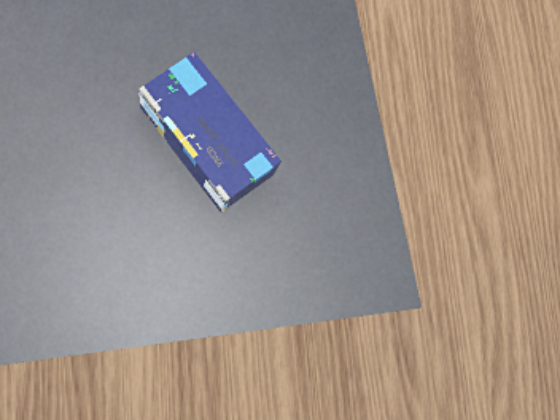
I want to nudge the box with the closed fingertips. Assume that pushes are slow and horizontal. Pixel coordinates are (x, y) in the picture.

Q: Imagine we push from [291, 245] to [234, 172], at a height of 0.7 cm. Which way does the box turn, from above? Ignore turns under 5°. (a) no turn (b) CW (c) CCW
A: a
